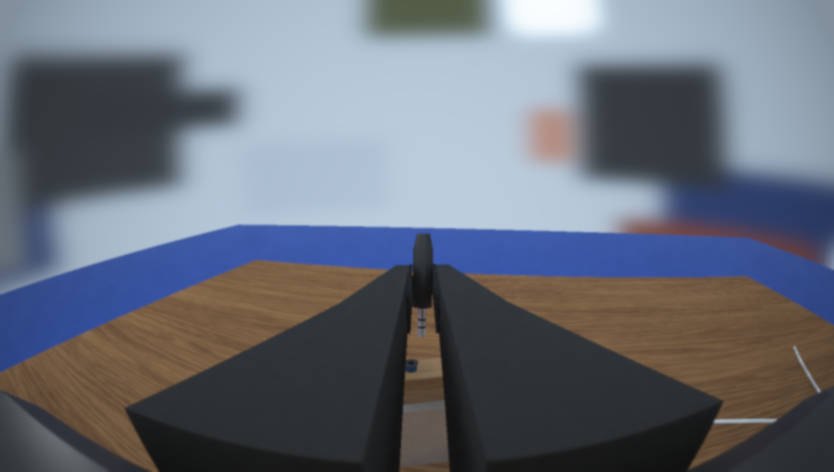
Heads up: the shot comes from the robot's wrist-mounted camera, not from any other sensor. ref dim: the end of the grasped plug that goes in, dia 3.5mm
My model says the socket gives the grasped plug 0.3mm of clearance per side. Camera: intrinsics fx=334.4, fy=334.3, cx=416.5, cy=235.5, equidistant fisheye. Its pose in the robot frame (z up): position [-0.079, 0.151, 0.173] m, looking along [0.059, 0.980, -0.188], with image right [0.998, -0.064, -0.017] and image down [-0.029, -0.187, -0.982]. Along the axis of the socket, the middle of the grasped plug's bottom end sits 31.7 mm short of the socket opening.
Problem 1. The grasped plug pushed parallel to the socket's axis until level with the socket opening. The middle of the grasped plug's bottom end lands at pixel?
(422, 392)

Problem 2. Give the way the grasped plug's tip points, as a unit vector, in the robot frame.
[-0.05, -0.17, -0.99]

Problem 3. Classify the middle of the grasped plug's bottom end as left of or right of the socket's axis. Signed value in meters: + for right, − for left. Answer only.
0.005

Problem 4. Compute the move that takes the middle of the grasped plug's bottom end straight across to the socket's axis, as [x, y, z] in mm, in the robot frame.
[-4.1, 27.8, 0.0]

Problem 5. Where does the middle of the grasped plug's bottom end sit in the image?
(421, 336)

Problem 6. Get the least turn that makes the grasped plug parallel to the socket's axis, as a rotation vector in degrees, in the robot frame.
[10, -3, 0]

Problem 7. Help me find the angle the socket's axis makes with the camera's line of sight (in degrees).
57 deg

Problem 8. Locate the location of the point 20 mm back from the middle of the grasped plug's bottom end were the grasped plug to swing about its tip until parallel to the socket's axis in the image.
(420, 295)

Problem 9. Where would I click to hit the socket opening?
(411, 362)

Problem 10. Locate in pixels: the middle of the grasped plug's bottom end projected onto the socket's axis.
(409, 312)

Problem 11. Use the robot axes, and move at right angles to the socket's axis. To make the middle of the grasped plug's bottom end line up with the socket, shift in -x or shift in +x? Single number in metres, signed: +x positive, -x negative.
-0.004

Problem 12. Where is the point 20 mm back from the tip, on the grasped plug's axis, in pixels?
(422, 293)

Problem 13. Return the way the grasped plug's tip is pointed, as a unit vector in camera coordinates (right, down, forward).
[-0.02, 1.00, 0.02]

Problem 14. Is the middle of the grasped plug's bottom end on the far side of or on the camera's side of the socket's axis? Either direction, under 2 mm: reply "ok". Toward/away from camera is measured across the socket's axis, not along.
camera's side

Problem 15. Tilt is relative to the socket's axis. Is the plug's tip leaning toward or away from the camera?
It's leaning toward the camera.

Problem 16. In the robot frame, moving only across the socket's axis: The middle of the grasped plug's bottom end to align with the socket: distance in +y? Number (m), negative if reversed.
0.028

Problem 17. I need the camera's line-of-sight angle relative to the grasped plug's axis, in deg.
72 deg

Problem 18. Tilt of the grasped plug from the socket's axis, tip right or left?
left

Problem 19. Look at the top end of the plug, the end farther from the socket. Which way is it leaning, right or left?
Right
